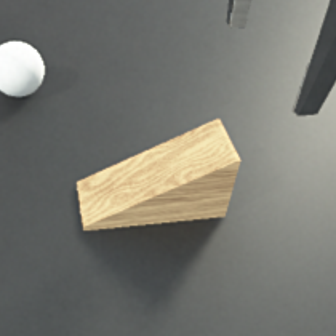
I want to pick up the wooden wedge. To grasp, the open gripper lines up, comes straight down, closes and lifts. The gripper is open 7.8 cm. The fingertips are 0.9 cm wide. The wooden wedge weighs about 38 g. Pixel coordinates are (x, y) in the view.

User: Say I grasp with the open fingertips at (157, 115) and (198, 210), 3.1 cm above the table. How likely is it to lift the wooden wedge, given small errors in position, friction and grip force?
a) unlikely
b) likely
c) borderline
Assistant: c
